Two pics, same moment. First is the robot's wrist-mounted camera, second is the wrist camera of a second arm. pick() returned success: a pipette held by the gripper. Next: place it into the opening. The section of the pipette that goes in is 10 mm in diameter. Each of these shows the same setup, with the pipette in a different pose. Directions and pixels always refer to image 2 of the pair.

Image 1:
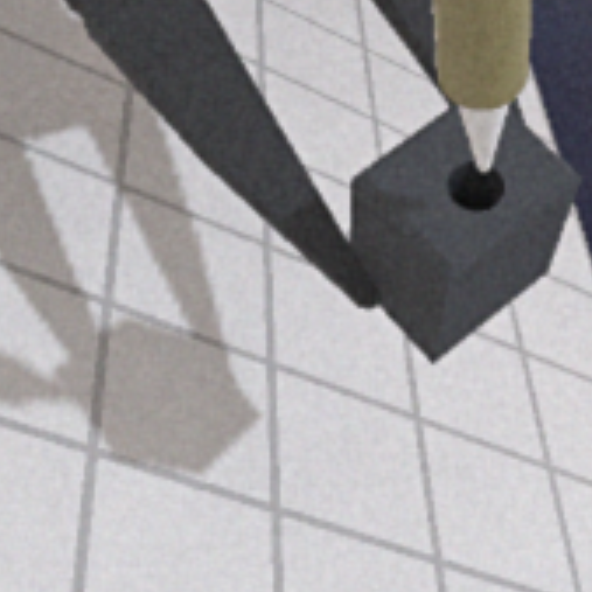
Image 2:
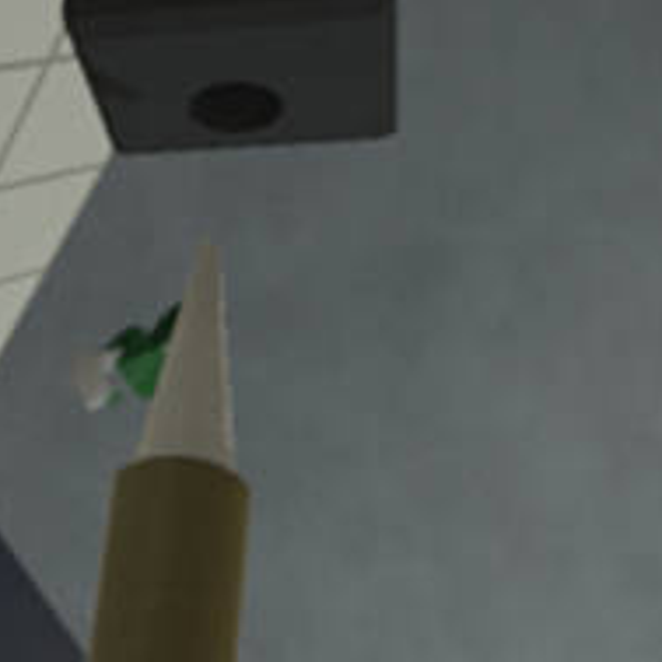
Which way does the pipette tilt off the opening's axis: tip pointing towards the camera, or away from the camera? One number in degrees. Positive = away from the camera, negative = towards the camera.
4
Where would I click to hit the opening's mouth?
(235,108)

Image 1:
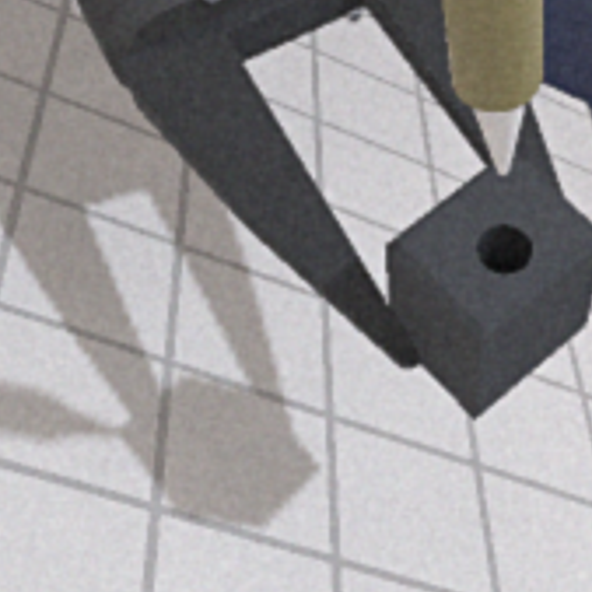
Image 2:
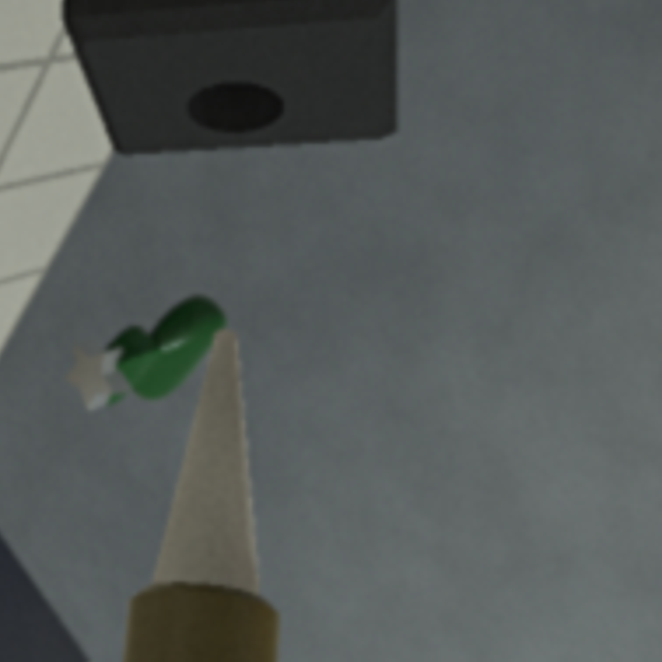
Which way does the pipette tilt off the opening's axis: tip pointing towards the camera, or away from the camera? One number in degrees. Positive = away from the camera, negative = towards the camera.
3
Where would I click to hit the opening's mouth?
(235,108)

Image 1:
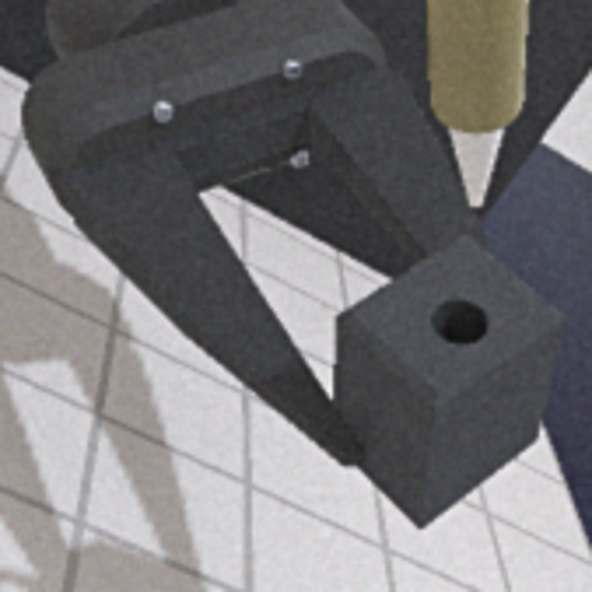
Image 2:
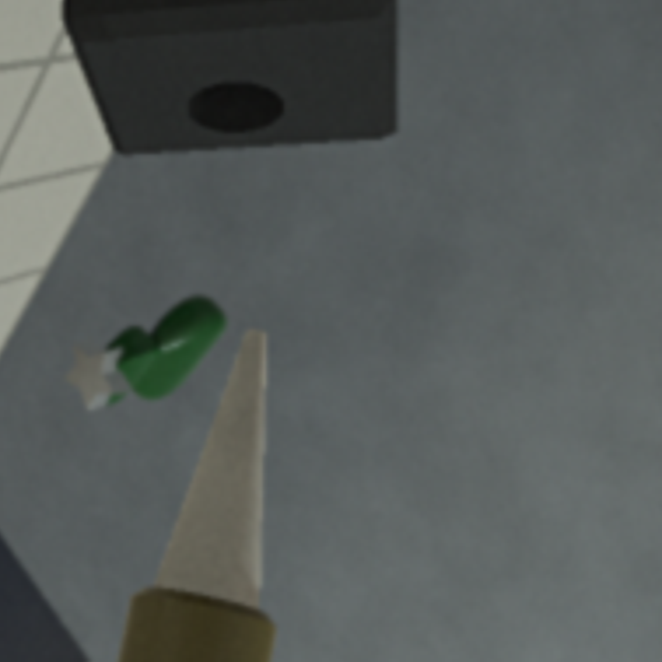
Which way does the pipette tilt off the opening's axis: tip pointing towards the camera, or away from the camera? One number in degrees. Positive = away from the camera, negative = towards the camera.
-4
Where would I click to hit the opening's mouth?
(235,108)
